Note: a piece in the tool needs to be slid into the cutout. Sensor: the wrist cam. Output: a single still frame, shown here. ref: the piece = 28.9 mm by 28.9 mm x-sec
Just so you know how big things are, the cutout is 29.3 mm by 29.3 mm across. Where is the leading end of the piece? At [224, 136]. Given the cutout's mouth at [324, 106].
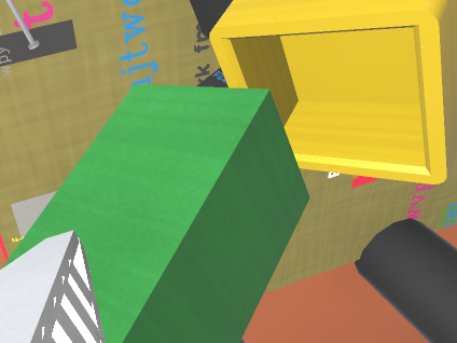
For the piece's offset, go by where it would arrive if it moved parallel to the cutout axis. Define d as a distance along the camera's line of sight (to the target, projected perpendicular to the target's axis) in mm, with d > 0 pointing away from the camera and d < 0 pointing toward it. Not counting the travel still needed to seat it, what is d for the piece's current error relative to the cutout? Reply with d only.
10.9

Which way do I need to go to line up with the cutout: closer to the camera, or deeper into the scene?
Closer to the camera.

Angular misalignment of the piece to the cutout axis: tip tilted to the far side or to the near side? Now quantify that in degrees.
Near side, 4°

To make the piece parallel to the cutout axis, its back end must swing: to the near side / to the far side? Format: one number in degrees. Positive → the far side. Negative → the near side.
-4

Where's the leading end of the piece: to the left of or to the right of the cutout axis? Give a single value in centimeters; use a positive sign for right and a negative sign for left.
-1.33

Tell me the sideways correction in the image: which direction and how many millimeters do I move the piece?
Right, 13.3 mm
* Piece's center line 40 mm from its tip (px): [118, 312]
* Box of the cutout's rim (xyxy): [227, 31, 424, 171]
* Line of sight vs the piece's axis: 58°
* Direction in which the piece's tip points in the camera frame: [0.52, -0.77, 0.36]
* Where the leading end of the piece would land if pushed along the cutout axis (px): [241, 108]
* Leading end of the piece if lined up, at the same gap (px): [308, 137]
